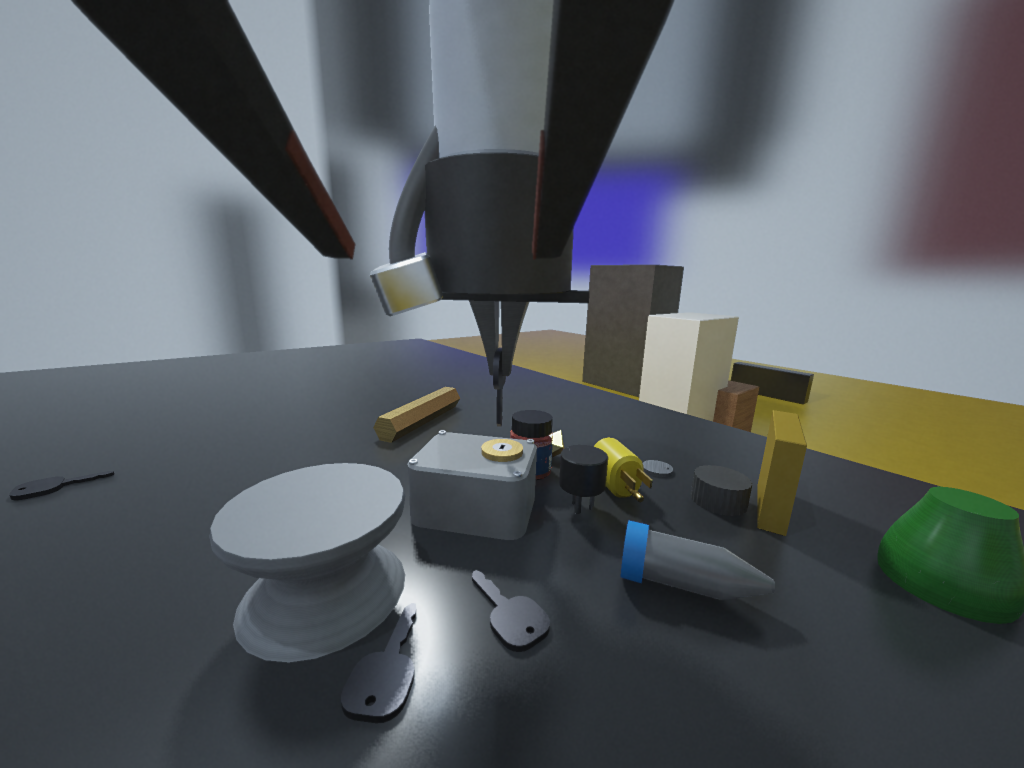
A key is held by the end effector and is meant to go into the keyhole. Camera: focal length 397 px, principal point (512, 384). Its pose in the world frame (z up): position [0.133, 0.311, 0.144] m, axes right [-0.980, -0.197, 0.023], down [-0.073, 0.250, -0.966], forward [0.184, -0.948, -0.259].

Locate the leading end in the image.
(499, 425)
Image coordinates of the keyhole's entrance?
(502, 446)
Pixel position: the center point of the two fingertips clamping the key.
(500, 374)
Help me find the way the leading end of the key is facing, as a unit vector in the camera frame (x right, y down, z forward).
[-0.02, 0.95, 0.31]
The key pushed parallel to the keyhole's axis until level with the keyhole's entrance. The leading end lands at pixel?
(499, 448)
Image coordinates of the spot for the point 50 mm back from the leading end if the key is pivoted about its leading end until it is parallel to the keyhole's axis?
(500, 351)
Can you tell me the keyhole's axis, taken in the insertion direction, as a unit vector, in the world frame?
[0.00, 0.00, -1.00]
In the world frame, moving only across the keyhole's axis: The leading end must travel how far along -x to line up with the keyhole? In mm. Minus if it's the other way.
1.6
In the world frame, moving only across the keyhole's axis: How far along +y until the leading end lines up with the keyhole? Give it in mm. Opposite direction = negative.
-2.4
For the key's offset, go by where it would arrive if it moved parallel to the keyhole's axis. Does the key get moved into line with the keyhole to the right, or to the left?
right
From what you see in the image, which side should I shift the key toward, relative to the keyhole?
The right
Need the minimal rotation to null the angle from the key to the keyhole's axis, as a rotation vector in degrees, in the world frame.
[3, 0, 0]
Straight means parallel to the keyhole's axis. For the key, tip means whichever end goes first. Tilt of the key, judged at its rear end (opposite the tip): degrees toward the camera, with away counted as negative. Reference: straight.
3°
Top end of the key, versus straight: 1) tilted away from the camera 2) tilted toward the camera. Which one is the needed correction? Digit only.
1
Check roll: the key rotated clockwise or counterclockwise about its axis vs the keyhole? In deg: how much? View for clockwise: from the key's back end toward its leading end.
Can't tell exactly from this view: probably between 10 degrees clockwise and 35 degrees counterclockwise. A closer look or another angle would help.
